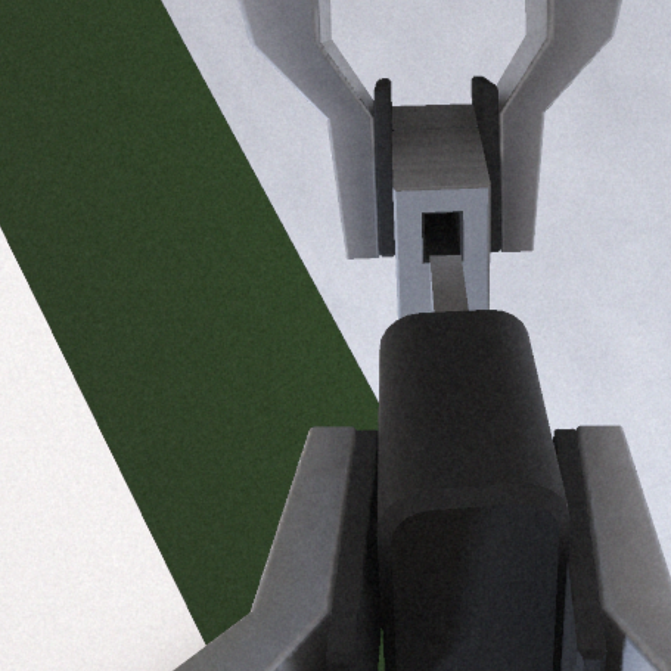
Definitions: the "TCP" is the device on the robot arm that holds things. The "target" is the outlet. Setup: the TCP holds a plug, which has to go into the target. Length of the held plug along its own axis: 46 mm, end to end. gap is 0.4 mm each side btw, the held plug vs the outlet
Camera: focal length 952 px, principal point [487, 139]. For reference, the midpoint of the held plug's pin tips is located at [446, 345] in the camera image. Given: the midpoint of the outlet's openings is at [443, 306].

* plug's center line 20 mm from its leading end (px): [456, 449]
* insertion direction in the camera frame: [-0.10, -0.40, 0.91]
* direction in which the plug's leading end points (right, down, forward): [-0.10, -0.40, 0.91]
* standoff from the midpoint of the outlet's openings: 7 mm
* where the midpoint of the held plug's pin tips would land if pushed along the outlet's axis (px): [443, 317]
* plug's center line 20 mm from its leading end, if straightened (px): [456, 449]

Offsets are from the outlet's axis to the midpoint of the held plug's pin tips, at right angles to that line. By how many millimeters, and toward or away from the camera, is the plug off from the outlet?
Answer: 2 mm away from the camera.

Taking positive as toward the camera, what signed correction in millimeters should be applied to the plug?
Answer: +2 mm
